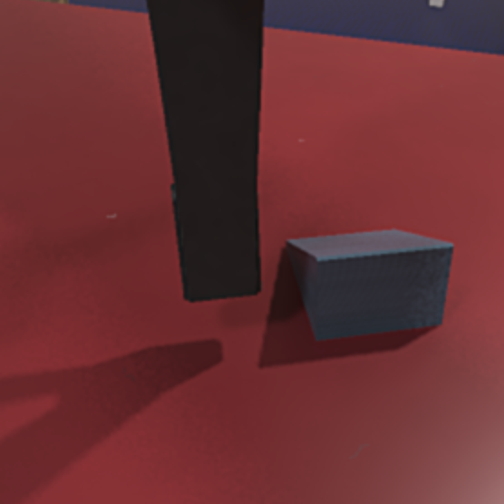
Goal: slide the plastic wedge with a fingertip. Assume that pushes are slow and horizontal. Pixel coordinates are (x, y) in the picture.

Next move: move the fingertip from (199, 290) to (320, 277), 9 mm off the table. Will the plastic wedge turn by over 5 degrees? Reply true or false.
false
